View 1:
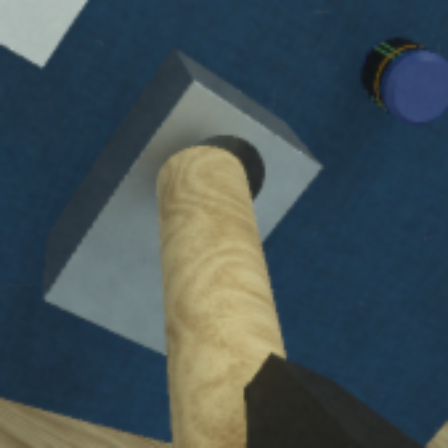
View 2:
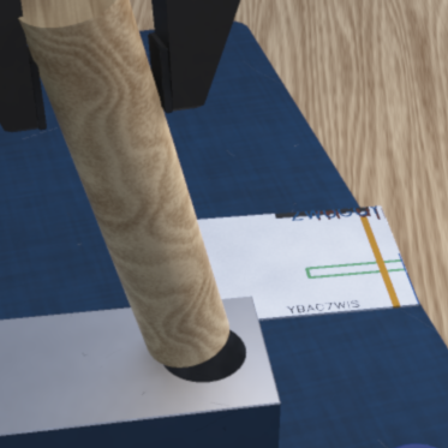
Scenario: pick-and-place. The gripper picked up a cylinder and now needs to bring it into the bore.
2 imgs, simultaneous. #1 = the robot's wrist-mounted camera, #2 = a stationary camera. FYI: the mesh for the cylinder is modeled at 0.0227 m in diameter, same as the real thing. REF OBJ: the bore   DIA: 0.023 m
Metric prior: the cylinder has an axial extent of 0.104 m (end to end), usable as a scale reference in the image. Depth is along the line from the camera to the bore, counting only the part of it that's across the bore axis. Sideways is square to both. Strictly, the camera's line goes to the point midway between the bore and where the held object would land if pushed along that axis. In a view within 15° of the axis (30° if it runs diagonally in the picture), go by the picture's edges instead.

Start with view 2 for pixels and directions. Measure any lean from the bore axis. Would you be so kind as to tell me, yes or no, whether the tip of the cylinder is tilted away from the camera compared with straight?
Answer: Yes
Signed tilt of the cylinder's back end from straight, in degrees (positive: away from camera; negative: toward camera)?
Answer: -4.9°
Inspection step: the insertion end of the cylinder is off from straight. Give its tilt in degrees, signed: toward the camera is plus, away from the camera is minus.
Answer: -4.9°
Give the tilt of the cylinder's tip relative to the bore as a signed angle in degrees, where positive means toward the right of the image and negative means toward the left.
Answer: +12.3°
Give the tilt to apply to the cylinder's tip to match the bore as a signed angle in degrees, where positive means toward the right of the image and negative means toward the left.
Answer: -12.3°
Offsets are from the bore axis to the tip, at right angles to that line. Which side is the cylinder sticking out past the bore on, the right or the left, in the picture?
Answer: left
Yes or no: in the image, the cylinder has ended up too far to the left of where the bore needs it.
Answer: Yes
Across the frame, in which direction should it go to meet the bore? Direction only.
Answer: right
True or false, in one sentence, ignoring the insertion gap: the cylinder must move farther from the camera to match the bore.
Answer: False, it must not move farther from the camera.
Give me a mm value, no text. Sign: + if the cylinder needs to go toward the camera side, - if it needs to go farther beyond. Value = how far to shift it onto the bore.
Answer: 4.0
